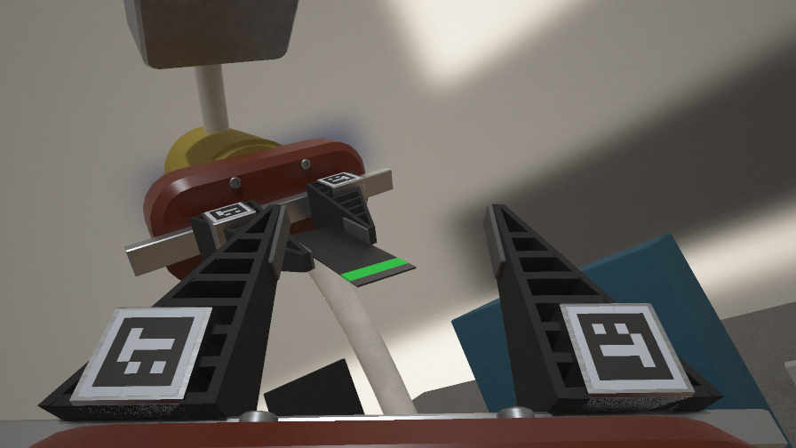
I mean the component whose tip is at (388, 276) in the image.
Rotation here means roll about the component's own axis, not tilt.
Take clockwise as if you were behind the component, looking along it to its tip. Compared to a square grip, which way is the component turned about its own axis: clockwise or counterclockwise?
Counterclockwise
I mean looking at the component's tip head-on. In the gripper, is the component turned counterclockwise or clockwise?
Clockwise
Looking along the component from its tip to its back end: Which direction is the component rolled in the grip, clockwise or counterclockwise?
Clockwise
